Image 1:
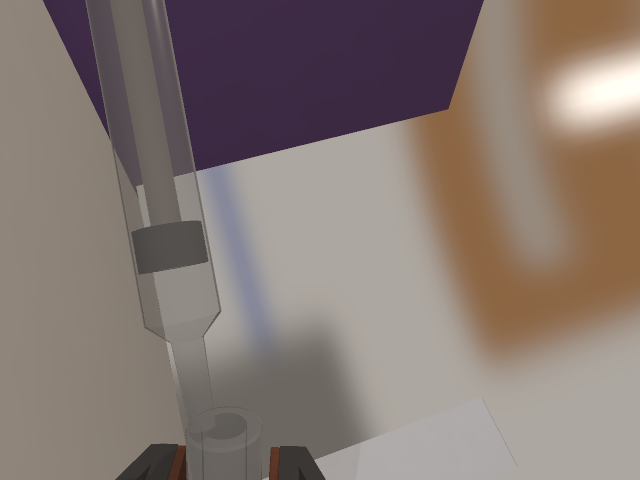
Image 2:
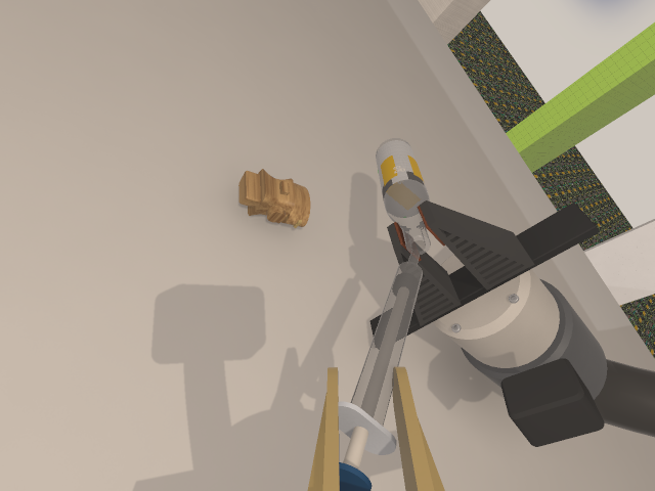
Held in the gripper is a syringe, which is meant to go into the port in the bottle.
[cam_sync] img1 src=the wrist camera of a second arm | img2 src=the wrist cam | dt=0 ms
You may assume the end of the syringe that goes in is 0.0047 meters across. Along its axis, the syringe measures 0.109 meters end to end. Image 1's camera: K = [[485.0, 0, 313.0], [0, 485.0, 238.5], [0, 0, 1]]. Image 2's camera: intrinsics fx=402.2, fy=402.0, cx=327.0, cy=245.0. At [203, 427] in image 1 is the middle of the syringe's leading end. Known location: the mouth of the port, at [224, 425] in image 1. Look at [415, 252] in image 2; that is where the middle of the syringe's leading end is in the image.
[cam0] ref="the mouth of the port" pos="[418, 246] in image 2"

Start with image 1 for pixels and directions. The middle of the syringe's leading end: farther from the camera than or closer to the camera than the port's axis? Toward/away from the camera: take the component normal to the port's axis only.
Closer

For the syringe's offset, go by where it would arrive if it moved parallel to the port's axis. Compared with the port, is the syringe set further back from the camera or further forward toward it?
Further forward

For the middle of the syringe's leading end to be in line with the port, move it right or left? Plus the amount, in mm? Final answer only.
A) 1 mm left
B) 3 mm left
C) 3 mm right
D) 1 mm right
C

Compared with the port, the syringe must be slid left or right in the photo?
Right

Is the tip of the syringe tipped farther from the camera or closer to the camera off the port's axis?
Closer

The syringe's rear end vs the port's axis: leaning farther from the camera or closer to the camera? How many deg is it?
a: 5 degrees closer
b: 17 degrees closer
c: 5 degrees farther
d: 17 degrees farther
d

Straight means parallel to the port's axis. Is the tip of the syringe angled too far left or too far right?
Too far right

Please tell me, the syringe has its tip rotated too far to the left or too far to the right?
Too far to the right.
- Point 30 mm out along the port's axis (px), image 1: [222, 226]
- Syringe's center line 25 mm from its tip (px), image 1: [172, 256]
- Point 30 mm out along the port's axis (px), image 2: [430, 290]
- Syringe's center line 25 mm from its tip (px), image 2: [406, 284]
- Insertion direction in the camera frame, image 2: [0.02, -0.60, 0.80]
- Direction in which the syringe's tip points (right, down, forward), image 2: [0.34, -0.53, 0.78]
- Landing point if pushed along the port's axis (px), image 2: [415, 251]
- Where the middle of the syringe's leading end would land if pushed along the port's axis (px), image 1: [203, 432]
